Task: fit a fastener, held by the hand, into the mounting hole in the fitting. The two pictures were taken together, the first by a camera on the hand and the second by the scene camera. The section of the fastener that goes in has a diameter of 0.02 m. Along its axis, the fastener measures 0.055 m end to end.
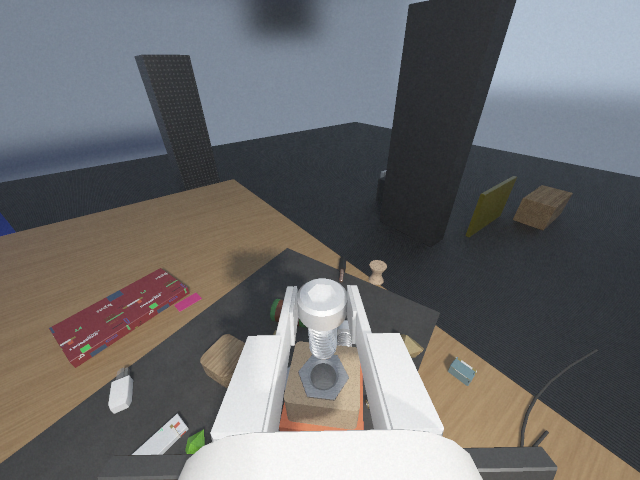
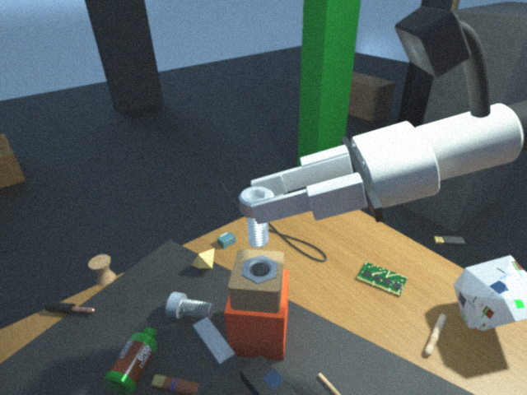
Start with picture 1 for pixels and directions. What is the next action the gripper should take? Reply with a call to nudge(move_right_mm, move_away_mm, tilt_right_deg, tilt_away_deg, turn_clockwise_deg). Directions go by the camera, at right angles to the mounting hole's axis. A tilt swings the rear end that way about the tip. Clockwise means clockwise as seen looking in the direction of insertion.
nudge(0.0, -0.2, 0, 0, 0)
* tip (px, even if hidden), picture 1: [323, 347]
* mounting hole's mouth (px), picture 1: [323, 374]
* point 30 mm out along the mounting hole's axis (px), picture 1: [323, 352]
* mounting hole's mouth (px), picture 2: [259, 268]
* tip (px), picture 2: [258, 241]
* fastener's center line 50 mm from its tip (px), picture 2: [256, 199]
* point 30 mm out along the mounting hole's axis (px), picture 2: [258, 246]
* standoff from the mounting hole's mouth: 36 mm
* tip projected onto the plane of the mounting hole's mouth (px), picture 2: [259, 268]
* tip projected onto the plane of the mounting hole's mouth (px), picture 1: [323, 373]
